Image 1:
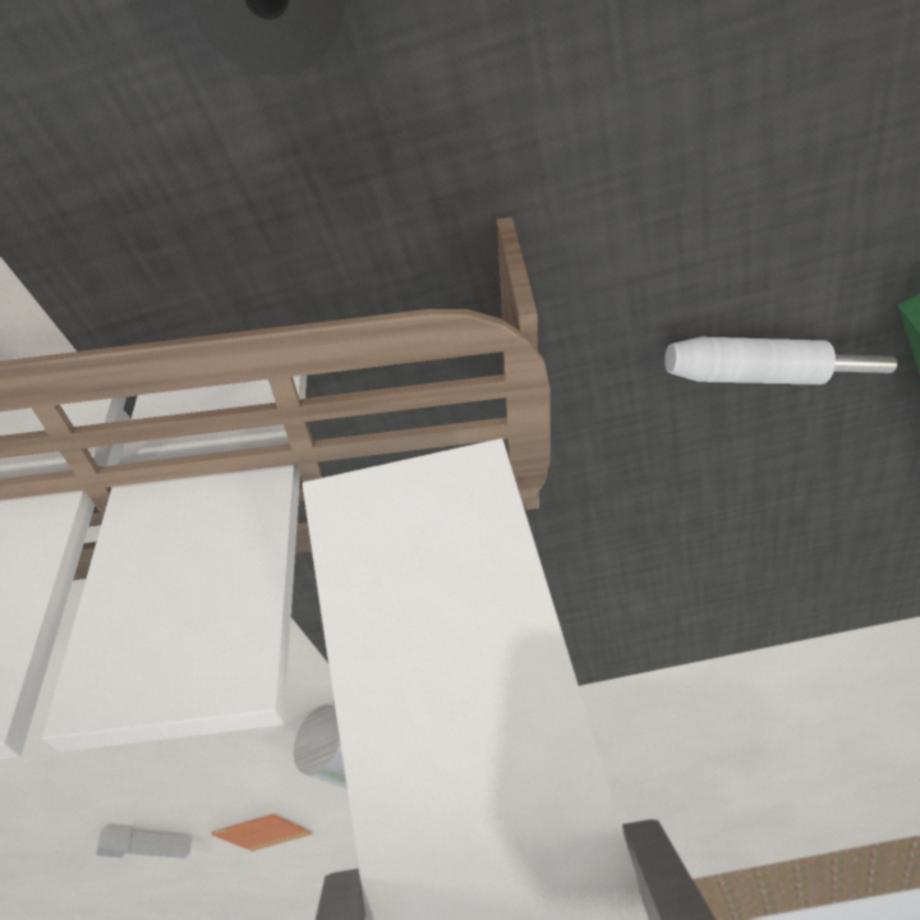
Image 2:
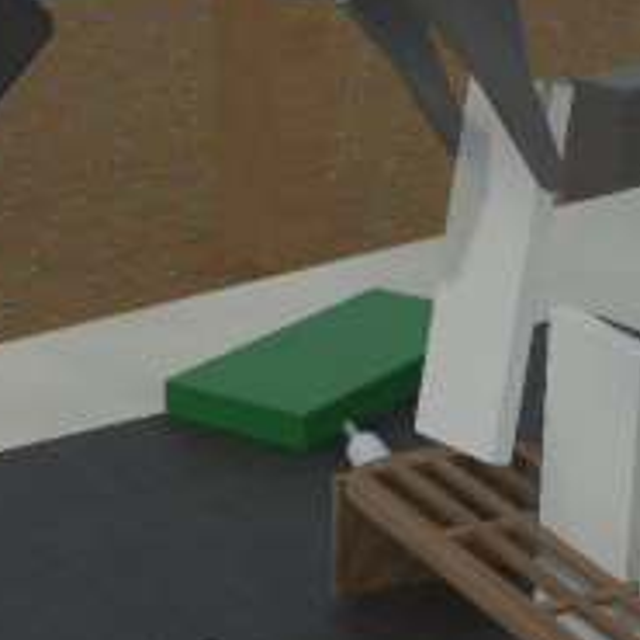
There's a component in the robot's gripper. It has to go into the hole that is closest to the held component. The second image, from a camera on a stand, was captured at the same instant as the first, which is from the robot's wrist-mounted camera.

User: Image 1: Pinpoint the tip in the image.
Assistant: (404,467)
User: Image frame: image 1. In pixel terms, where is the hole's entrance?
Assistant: (407,423)
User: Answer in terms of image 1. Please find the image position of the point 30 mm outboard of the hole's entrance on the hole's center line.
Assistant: (416,553)
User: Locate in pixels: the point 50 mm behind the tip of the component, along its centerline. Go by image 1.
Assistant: (470,757)
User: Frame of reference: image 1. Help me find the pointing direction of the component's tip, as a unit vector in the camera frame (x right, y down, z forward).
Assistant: [-0.23, -0.83, 0.50]
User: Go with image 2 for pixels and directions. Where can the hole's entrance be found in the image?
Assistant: (456,490)
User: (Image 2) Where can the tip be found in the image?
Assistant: (460,447)
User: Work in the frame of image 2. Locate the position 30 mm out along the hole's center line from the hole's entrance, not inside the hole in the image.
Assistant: (460,367)
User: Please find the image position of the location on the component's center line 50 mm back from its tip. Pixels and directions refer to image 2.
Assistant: (496,228)
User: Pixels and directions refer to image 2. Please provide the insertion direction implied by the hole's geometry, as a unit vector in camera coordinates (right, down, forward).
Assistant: [0.00, 0.91, 0.42]
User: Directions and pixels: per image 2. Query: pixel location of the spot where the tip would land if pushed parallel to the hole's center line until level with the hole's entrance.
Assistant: (459,491)
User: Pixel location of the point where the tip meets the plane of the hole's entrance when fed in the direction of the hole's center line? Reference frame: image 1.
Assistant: (402,424)
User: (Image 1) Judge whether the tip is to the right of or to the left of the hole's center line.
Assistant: Left
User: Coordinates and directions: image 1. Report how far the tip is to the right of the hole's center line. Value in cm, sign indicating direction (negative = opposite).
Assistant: -0.1
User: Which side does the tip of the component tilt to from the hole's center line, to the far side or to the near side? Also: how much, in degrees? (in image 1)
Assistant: Near side, 12 degrees
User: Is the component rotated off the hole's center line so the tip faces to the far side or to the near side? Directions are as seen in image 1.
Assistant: Near side
